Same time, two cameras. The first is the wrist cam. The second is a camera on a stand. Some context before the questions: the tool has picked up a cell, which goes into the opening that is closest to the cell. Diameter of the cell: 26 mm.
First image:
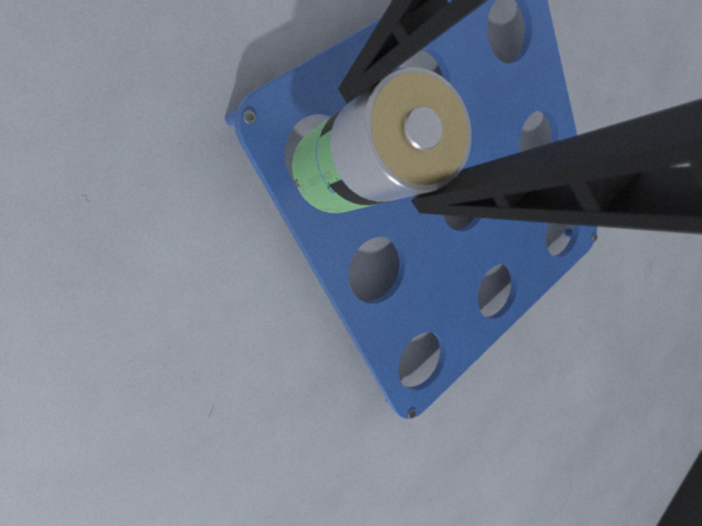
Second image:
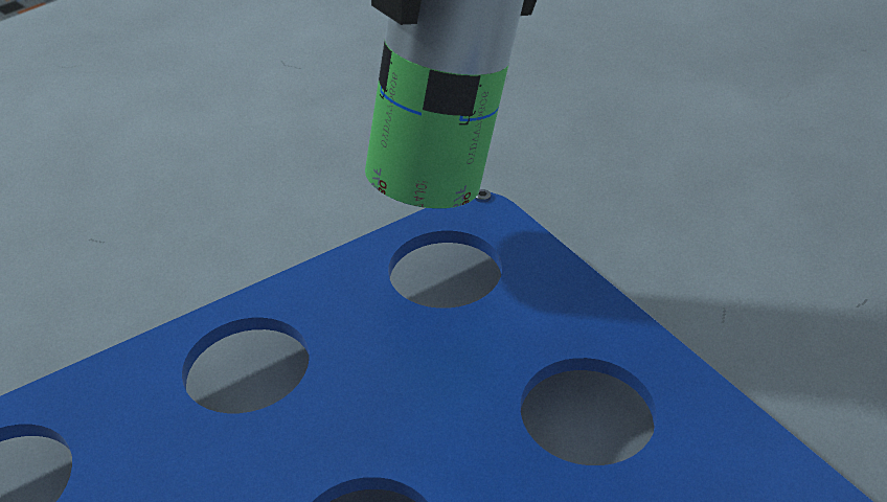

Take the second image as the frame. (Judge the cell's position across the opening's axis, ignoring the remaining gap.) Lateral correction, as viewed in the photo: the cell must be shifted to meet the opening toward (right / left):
Right
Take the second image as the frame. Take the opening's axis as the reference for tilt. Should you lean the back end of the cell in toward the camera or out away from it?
toward
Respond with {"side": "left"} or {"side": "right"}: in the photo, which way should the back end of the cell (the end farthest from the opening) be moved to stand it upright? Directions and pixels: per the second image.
{"side": "left"}
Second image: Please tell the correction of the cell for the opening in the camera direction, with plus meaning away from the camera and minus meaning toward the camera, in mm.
-7 mm
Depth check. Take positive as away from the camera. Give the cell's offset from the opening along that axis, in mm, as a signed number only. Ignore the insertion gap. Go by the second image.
+7
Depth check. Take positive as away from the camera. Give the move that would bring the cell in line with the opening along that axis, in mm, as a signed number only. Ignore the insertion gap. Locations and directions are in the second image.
-7
